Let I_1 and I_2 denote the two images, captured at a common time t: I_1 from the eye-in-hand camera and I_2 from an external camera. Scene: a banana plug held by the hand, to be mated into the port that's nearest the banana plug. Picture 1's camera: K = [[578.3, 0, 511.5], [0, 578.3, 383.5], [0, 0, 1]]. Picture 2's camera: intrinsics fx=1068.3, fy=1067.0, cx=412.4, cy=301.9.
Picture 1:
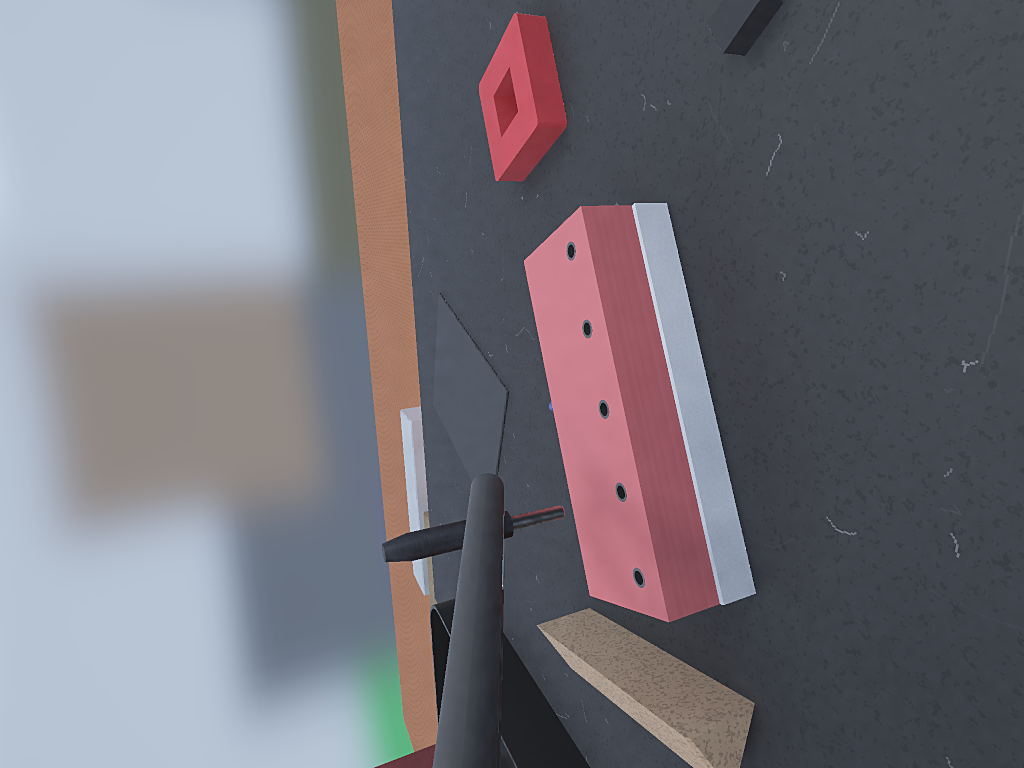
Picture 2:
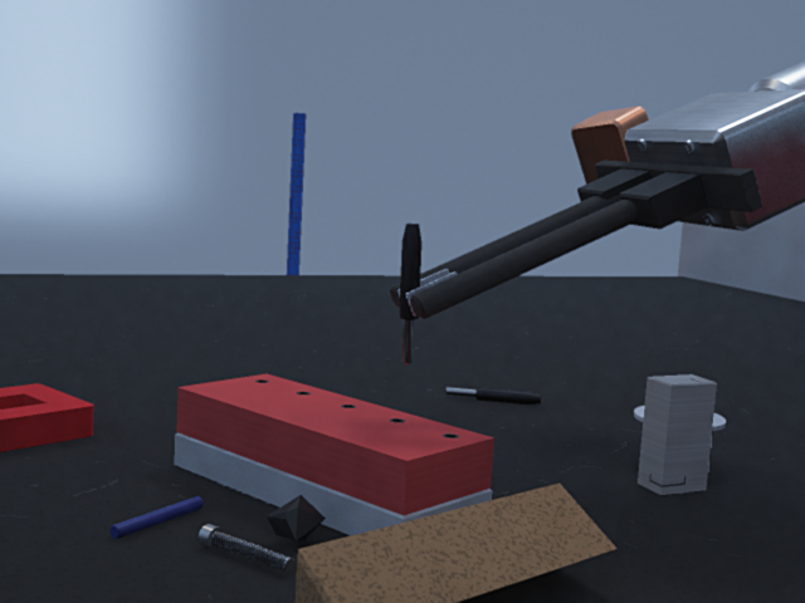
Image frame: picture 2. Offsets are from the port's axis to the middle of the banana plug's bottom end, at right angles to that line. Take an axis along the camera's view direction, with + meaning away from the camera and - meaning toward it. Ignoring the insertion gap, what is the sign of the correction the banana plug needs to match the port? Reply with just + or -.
-
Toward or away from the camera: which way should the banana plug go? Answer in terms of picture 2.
Toward the camera
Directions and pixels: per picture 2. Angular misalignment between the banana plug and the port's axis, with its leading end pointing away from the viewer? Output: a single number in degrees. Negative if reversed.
0
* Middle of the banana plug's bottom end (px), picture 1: [562, 511]
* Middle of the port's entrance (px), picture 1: [621, 492]
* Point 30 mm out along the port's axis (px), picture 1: [538, 512]
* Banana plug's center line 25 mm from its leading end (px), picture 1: [486, 529]
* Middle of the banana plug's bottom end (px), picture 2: [407, 363]
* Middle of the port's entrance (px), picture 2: [397, 420]
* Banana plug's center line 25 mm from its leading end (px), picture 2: [409, 300]
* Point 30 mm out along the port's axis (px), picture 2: [401, 345]
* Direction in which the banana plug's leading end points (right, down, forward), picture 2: [-0.04, 0.99, 0.15]
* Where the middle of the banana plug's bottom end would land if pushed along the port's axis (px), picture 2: [403, 420]
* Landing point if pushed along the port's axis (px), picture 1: [625, 495]
